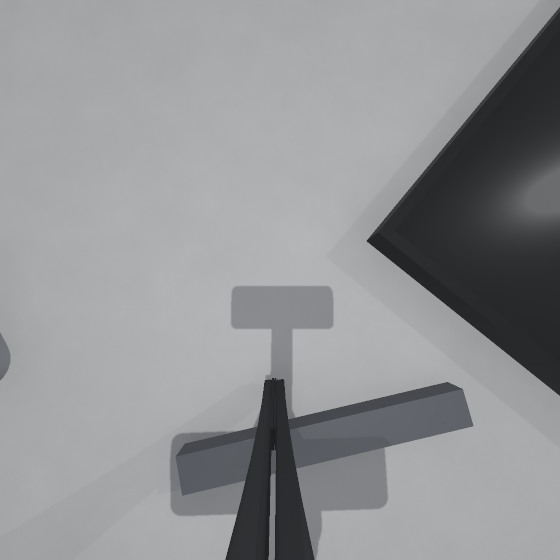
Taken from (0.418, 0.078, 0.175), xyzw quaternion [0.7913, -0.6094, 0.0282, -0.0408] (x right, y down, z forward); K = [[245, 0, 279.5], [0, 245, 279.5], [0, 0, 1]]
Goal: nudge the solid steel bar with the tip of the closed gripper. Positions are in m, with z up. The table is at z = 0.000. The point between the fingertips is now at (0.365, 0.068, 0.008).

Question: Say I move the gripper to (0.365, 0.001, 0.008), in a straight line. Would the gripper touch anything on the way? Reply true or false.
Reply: true
